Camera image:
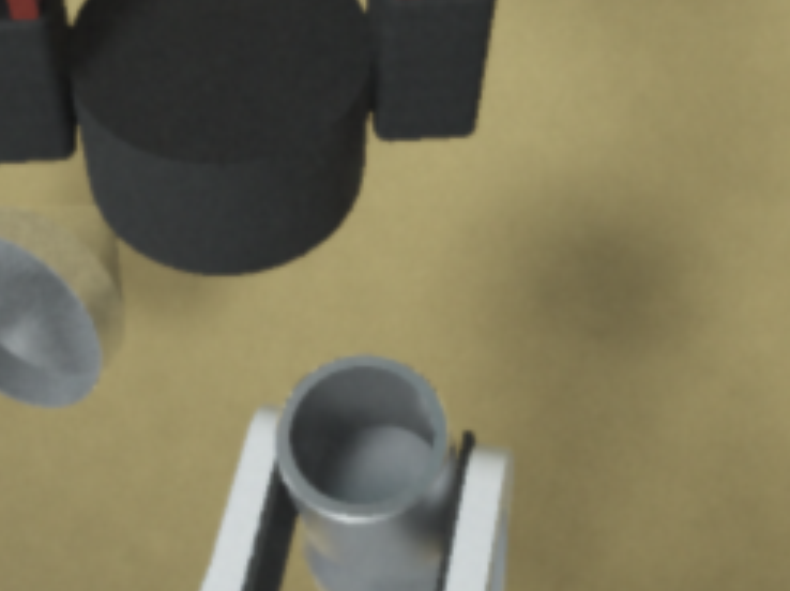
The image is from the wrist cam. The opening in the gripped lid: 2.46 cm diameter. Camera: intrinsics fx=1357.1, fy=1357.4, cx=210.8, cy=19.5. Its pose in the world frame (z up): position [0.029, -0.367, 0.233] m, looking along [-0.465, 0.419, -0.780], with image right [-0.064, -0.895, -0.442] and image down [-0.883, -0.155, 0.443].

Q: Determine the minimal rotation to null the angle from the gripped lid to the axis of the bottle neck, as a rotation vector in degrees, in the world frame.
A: [-3, -5, 9]
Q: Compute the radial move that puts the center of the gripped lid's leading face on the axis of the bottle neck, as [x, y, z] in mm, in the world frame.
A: [0.9, -3.6, -2.3]
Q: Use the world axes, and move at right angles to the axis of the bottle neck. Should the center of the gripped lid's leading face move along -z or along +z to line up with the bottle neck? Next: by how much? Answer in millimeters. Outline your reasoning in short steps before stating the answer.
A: Move right ≈ 4.3 mm, along [0.23, -0.79, -0.57]
Move to the far side ≈ -0.2 mm, along [0.29, 0.61, -0.74]
z: 4.3 × -0.57 + -0.2 × -0.74 = -2.3 mm
=> 2.3 mm -z
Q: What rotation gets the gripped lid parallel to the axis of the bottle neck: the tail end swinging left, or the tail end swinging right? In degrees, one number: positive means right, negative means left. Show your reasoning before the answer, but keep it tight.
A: Leading end at [225, 159]
10 mm back along its center line: [222, 94]
If it were straight, that would be at [203, 97]
The difference has a component of 18.8 px right
At about 10.61 px/mm, that's 18.8 / 10.61 = 1.8 mm
Its tail end leans asin(1.8 / 10) = 10° that way, so its leading end points left
=> -10
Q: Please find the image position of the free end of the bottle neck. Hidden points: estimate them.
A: [361, 432]
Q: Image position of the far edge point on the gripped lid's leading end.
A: [193, 59]
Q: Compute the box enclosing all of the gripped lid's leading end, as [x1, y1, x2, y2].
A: [88, 55, 364, 277]
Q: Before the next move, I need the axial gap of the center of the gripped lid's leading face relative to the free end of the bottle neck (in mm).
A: 64.9
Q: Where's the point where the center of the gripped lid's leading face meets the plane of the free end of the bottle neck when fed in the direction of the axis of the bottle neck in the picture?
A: [330, 442]
